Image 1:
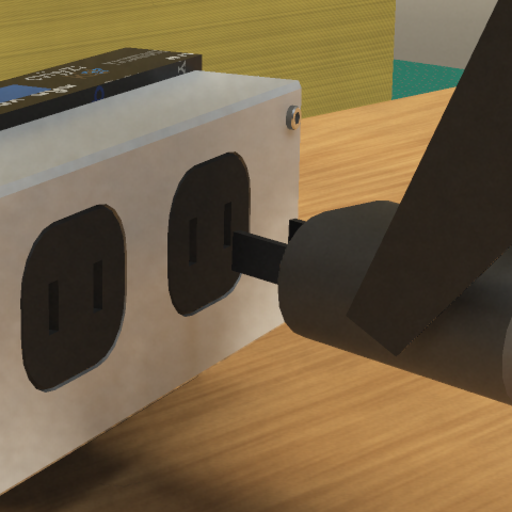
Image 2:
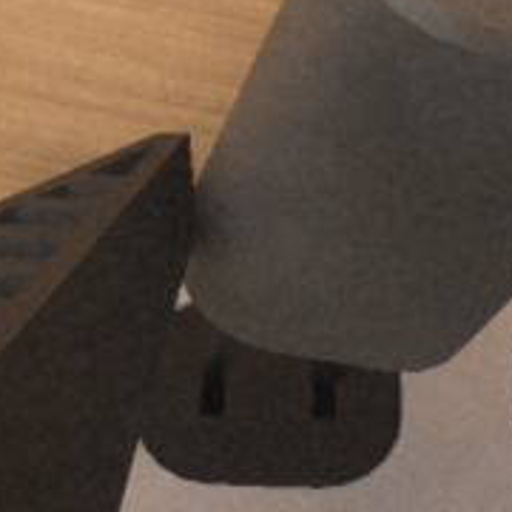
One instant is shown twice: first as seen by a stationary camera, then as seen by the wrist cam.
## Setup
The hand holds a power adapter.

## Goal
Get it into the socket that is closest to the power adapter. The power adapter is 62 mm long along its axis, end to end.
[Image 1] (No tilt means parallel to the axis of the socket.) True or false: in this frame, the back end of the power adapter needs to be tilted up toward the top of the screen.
True

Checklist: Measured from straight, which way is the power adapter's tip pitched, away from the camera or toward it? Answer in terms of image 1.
The tip is pitched 19° away from the camera.

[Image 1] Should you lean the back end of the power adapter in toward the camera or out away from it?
away

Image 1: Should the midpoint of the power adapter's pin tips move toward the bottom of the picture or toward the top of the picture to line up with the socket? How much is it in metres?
0.0005 m up
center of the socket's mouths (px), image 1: (210, 233)
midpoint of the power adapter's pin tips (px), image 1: (262, 243)
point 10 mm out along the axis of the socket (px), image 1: (266, 240)
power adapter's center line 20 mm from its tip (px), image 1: (355, 270)
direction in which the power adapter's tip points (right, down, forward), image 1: [-0.71, -0.26, 0.65]
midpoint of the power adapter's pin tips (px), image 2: (273, 350)
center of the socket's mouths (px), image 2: (268, 388)
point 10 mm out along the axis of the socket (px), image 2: (264, 351)
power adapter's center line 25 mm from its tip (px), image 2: (357, 234)
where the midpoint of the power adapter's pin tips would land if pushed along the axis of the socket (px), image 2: (276, 386)
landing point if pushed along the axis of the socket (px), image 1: (208, 236)

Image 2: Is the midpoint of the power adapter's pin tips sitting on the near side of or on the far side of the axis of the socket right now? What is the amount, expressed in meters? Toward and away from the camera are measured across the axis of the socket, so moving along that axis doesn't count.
0.0002 m to the far side

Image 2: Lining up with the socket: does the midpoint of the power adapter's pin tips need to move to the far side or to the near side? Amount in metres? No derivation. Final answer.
0.0002 m to the near side
